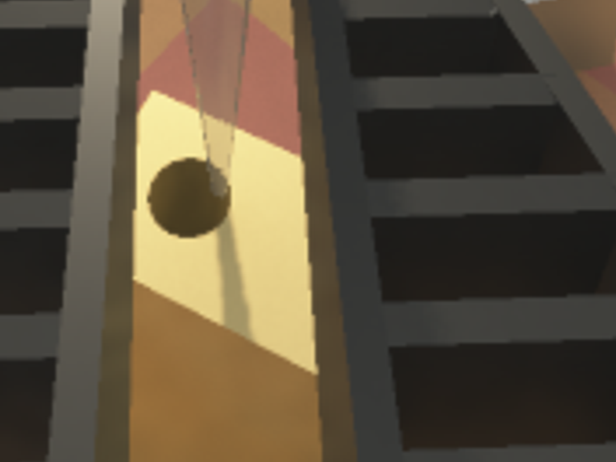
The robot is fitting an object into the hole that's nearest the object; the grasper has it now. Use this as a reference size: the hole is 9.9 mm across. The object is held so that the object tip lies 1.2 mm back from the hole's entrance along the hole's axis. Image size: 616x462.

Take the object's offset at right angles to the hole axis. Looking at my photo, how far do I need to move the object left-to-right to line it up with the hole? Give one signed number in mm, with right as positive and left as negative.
-3.6 mm
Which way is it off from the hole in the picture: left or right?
Right
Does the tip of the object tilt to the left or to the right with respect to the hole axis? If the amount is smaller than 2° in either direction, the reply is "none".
none
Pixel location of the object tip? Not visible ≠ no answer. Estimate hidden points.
(219, 189)
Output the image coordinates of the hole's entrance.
(189, 196)
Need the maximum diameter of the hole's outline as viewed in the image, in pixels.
85 px
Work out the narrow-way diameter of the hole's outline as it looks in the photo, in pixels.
79 px
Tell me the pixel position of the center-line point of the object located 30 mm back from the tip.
(216, 36)
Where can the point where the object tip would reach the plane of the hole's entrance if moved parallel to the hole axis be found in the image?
(220, 195)
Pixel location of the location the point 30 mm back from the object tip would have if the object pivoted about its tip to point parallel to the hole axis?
(216, 36)
